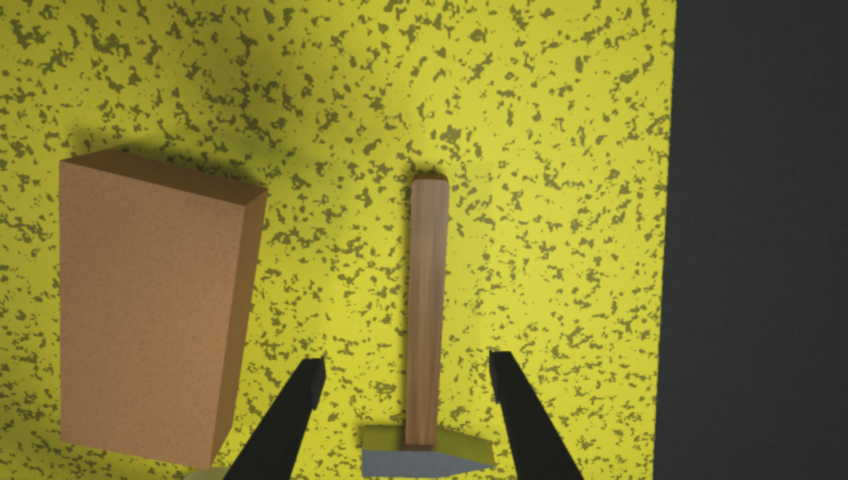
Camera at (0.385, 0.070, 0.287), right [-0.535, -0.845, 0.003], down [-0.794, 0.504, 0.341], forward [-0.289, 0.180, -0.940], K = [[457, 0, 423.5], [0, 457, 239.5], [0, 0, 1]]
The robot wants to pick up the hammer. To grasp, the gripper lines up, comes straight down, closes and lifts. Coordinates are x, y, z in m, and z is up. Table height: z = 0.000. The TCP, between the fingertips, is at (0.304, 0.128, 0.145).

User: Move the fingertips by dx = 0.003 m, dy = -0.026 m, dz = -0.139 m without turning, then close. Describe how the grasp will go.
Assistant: It swings in the fingers, since they grip too far from its center of mass.

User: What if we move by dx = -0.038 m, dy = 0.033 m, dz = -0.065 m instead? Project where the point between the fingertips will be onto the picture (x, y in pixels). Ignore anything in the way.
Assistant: (397, 370)
